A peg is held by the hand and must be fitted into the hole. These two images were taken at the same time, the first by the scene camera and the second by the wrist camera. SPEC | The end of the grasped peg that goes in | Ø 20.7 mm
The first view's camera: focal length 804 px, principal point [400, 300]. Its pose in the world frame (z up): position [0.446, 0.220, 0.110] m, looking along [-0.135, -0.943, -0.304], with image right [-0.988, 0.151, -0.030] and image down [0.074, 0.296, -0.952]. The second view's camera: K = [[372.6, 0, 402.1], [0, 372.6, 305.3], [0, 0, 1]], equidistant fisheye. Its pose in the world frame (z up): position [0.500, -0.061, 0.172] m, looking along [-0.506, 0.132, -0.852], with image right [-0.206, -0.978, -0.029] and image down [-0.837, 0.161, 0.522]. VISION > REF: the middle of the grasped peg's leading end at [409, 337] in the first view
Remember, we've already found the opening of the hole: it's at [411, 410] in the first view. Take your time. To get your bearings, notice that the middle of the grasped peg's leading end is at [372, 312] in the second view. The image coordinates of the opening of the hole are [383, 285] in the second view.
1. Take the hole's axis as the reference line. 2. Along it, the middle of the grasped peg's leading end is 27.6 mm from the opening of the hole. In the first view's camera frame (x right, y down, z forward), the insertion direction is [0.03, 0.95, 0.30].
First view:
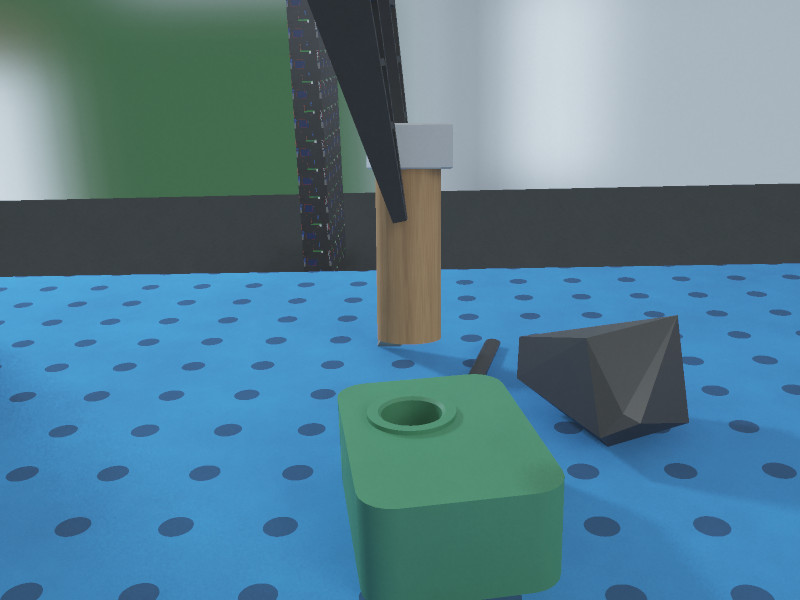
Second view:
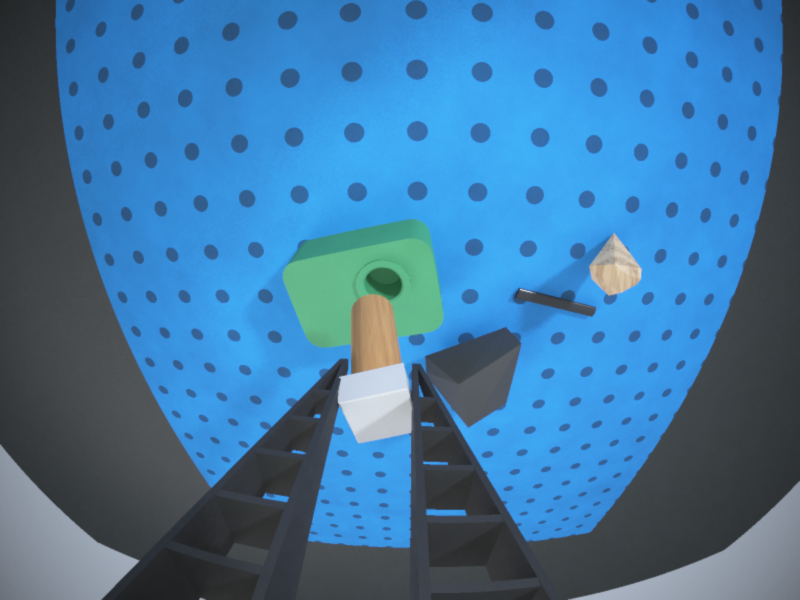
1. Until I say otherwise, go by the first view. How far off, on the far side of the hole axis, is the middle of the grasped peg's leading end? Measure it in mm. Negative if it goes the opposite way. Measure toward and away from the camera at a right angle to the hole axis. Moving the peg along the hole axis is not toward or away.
-3.3
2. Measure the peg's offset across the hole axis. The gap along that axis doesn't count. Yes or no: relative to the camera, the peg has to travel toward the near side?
No
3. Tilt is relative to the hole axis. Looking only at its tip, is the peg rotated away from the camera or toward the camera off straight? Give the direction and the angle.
Toward the camera, 8.0°
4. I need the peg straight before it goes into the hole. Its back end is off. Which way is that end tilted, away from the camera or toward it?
Away from the camera.
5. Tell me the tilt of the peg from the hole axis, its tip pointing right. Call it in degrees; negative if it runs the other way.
-1.2
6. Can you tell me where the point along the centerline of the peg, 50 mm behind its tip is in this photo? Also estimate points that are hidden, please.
[408, 181]
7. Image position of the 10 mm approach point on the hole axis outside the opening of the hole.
[410, 383]
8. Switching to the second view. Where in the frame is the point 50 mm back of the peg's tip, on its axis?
[378, 384]
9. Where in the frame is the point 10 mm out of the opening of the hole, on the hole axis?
[381, 294]
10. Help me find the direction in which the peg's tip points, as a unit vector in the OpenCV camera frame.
[-0.11, -0.53, 0.84]
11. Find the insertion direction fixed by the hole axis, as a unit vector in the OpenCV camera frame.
[0.03, -0.52, 0.85]
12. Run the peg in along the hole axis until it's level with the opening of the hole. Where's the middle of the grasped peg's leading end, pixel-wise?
[377, 285]
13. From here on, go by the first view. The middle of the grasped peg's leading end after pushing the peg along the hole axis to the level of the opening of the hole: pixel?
[411, 414]
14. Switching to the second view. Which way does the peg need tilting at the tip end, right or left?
Right
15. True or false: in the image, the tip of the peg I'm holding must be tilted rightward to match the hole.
True
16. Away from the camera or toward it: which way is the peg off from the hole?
away
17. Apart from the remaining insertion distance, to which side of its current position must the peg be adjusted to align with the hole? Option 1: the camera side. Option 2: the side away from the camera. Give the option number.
1
